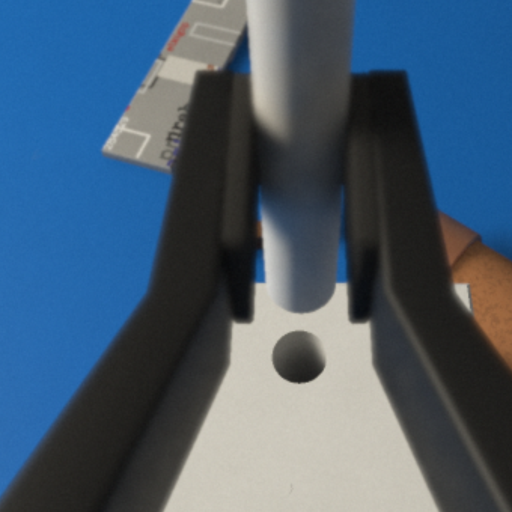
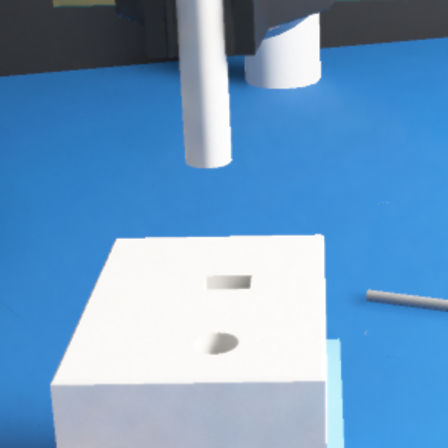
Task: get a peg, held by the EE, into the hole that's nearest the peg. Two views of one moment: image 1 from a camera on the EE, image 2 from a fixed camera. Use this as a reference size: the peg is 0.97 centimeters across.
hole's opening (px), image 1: [299, 356]
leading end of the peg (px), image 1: [301, 281]
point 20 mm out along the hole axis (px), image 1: [299, 305]
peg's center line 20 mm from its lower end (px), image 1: [301, 200]
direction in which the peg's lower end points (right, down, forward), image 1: [0.00, 0.65, 0.76]
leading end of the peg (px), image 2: [208, 160]
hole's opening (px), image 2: [216, 343]
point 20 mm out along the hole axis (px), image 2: [211, 259]
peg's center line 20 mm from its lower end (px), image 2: [203, 69]
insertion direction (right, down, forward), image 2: [0.02, 0.96, 0.29]
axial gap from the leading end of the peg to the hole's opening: 40 mm
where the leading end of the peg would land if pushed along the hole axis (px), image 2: [217, 329]
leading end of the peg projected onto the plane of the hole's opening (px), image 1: [301, 391]

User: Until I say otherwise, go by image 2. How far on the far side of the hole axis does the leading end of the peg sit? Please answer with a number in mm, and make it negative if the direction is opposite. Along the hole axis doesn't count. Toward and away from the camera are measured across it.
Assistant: 6

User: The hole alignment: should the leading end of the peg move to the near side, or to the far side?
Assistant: near side

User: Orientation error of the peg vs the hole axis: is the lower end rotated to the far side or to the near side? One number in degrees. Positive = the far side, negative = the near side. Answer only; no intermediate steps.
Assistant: 0

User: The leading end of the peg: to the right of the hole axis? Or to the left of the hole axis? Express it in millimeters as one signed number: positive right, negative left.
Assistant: 0

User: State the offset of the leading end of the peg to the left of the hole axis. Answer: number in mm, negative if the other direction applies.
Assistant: 0

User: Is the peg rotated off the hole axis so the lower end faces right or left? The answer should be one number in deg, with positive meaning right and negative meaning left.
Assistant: 0
